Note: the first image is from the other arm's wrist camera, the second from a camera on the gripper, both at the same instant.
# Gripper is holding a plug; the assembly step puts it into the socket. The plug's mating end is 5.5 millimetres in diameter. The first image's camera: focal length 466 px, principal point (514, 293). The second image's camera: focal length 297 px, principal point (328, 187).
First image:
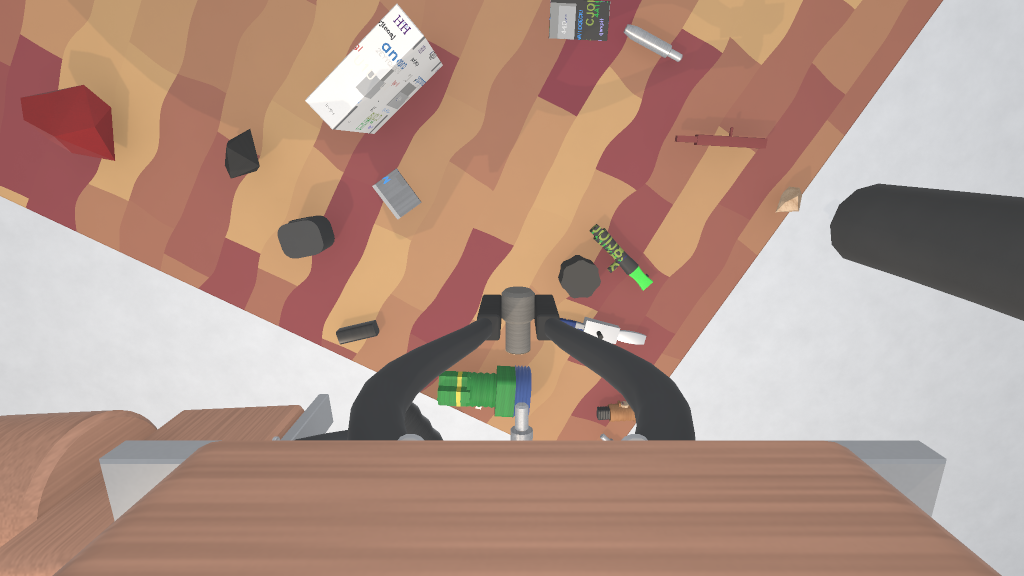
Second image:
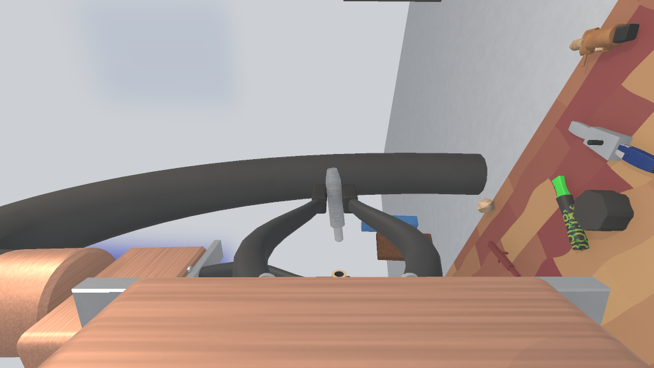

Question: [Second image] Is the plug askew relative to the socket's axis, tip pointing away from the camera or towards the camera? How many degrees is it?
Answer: 0°

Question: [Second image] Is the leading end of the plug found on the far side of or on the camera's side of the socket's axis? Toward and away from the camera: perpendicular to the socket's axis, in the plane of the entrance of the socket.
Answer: far side

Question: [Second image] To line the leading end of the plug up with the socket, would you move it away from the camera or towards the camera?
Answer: towards
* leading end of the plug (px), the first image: (521, 404)
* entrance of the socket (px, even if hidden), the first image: (517, 349)
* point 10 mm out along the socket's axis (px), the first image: (517, 373)
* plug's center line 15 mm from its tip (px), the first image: (521, 438)
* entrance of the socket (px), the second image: (339, 274)
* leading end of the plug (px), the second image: (339, 240)
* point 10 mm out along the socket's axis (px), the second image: (339, 260)
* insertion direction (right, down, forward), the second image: [0.01, 0.95, 0.31]
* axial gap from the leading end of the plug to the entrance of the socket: 23.8 mm
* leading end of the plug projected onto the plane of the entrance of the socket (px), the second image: (339, 272)
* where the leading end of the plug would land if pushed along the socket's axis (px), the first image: (522, 349)

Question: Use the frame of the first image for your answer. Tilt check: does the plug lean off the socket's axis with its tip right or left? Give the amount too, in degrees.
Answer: 0°

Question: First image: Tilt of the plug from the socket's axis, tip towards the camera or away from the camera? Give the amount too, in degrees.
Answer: away, 5°

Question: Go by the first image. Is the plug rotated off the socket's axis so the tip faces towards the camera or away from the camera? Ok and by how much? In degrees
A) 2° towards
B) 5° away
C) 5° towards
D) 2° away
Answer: B
